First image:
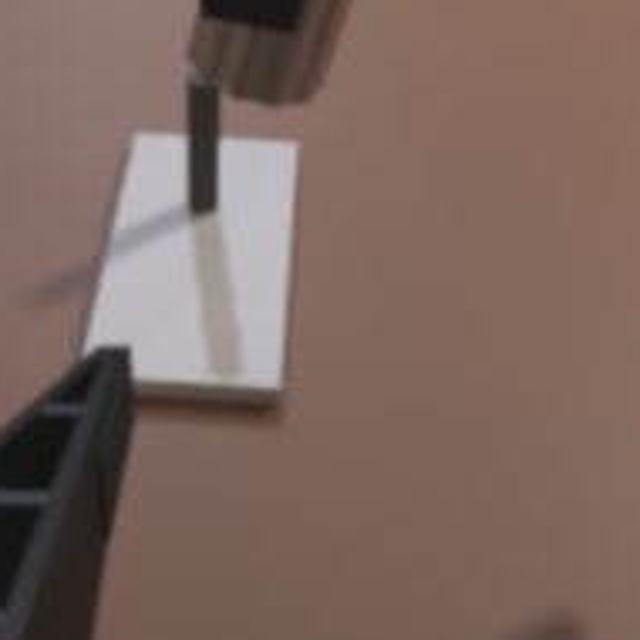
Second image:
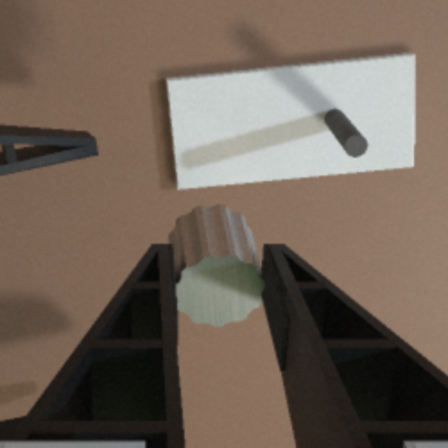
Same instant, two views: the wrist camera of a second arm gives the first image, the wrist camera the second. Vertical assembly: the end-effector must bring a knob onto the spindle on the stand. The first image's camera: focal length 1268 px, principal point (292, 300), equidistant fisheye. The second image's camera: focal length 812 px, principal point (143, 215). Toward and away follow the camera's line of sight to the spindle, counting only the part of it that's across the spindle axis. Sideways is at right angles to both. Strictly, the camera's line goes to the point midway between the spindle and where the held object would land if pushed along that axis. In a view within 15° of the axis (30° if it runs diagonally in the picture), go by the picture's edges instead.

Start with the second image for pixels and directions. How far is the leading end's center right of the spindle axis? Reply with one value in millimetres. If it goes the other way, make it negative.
-38.7
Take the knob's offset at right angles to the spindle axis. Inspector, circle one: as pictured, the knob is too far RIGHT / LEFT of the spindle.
Left
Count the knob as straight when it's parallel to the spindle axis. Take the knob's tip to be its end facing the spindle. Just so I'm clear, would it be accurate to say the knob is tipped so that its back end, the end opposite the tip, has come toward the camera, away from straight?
No
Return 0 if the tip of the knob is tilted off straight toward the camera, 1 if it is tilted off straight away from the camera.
0
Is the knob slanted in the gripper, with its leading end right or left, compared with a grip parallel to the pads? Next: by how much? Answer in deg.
left, 2°
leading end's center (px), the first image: (254, 68)
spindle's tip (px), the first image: (204, 76)
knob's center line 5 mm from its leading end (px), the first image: (264, 35)
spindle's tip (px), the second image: (356, 146)
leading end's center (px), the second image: (209, 239)
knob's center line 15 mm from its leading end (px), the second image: (217, 281)
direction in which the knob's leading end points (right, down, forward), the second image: [-0.04, -0.55, 0.83]
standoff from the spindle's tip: 25.3 mm
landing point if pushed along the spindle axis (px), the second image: (204, 200)
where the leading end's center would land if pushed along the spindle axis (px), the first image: (248, 219)
